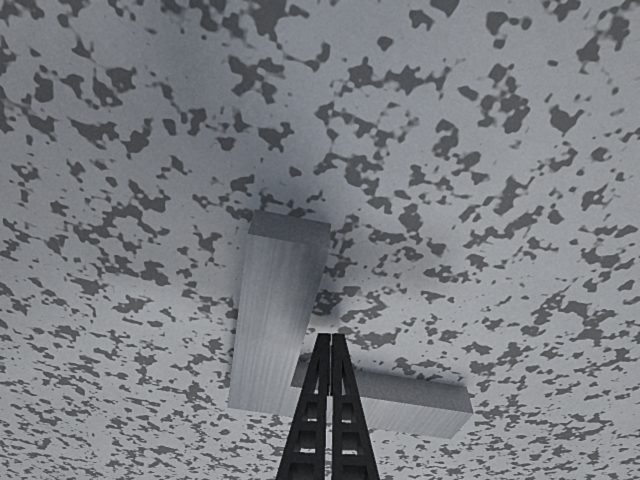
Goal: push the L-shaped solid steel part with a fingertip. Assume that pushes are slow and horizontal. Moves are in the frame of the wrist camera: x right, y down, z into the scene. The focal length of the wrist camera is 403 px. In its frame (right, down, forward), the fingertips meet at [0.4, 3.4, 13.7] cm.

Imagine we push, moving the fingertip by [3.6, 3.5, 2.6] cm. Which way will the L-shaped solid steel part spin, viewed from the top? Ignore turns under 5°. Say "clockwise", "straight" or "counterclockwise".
clockwise

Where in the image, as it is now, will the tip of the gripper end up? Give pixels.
[418, 410]
